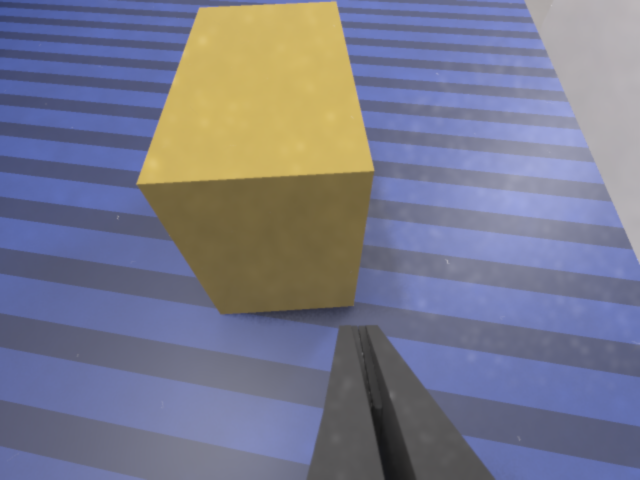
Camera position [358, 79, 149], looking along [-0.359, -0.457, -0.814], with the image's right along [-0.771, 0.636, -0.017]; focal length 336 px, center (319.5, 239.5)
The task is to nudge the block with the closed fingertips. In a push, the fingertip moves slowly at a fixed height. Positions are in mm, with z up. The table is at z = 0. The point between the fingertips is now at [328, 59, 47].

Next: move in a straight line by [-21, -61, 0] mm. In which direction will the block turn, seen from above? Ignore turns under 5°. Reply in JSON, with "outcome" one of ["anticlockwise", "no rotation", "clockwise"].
{"outcome": "no rotation"}

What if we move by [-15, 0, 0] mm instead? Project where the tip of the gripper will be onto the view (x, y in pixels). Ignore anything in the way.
[392, 312]

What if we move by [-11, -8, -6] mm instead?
[364, 308]
